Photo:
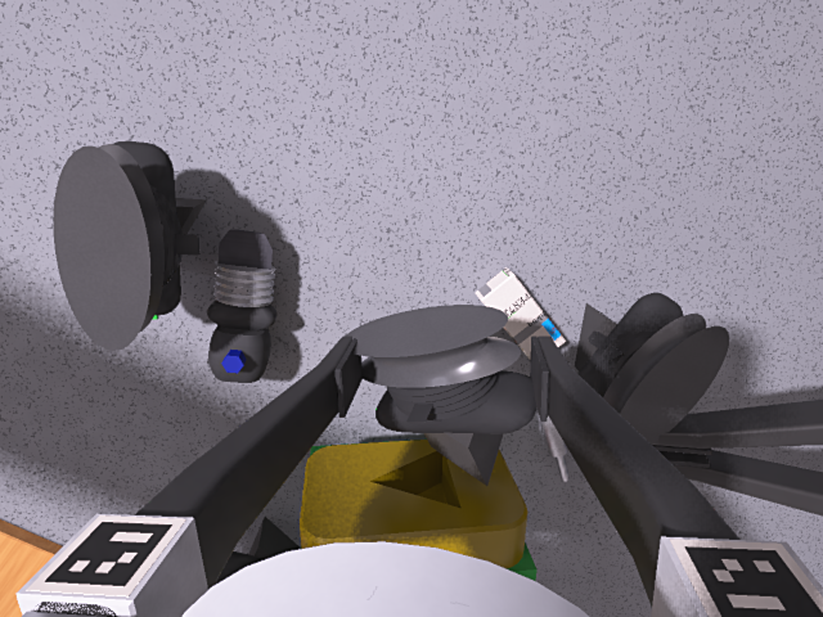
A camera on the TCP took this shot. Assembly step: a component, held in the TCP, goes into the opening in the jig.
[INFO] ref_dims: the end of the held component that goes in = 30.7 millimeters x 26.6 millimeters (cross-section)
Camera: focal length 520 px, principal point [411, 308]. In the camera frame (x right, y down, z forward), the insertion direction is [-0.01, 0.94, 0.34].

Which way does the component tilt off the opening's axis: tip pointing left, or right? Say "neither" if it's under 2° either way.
Right

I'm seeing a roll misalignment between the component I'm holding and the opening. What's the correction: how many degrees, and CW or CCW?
32° CCW

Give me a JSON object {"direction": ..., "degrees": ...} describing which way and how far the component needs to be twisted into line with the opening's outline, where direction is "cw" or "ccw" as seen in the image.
{"direction": "ccw", "degrees": 32}

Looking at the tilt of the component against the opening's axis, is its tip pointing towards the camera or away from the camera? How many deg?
Away, 13°

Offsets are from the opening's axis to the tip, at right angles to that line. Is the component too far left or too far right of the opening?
right

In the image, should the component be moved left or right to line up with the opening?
Left
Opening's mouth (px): [424, 477]
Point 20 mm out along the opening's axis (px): [425, 429]
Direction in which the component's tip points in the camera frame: [0.38, 0.80, 0.46]
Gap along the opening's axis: 12 mm
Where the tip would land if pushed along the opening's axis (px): [474, 478]
